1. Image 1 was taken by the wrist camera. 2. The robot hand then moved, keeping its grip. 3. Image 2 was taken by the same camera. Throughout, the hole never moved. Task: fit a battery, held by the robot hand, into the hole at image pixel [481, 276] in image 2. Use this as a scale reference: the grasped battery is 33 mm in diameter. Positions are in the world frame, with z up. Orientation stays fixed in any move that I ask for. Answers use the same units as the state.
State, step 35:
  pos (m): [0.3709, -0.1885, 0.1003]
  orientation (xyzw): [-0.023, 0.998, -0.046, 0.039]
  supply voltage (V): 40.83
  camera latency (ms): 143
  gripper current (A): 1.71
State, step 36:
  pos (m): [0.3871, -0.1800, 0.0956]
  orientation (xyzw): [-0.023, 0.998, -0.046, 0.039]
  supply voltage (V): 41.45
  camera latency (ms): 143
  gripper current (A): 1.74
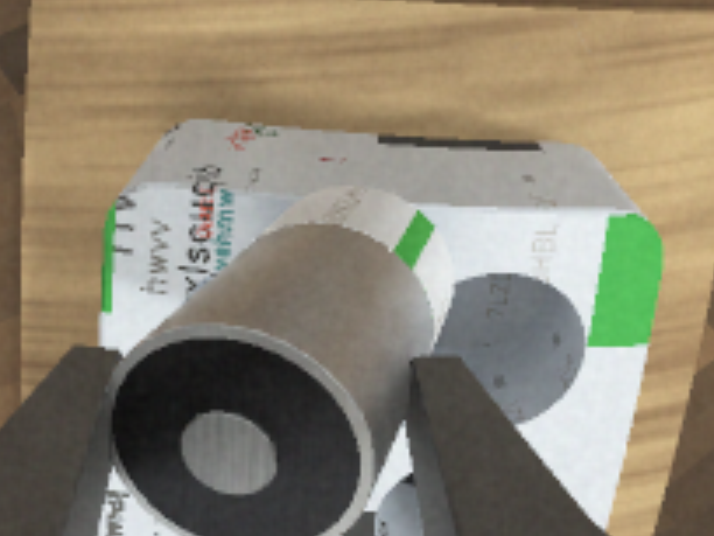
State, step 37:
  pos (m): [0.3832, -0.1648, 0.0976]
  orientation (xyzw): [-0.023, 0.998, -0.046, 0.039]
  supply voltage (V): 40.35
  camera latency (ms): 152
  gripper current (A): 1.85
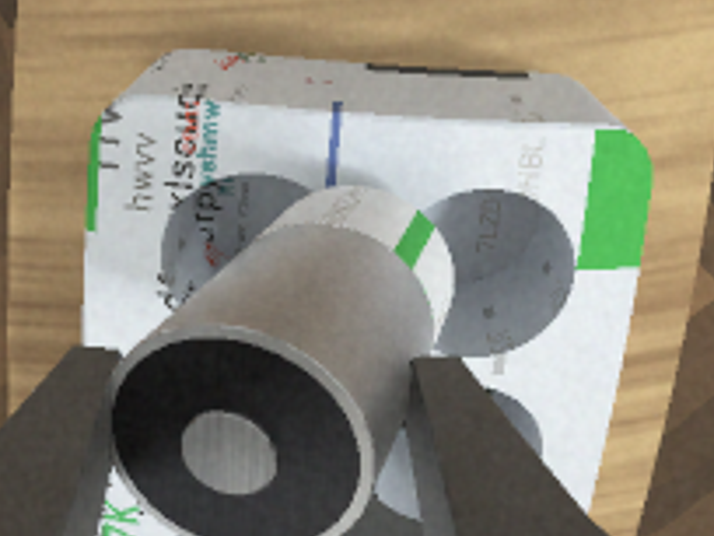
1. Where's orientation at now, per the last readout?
[-0.023, 0.998, -0.046, 0.039]
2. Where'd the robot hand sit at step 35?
[0.3709, -0.1885, 0.1003]
